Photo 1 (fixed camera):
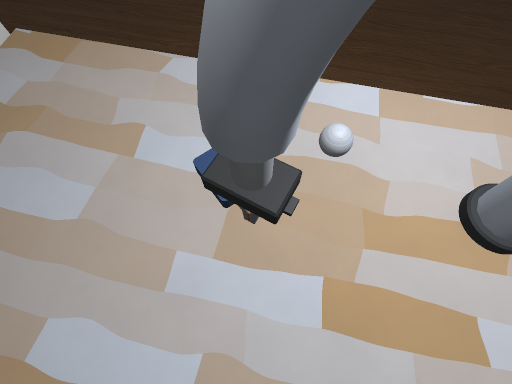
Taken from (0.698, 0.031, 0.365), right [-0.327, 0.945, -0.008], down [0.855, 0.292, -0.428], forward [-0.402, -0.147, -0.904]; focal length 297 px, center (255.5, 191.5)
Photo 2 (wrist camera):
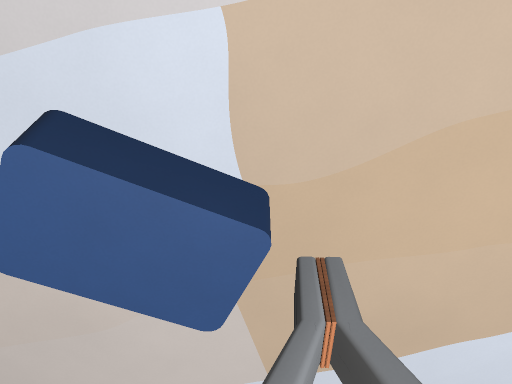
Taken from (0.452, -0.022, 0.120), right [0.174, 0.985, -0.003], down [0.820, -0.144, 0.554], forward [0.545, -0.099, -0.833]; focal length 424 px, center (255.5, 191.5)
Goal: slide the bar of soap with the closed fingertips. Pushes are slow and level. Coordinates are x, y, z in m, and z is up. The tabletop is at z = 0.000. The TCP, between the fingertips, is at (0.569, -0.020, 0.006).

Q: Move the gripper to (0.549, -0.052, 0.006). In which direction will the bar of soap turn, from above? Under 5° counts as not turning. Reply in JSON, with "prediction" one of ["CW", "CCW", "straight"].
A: {"prediction": "straight"}
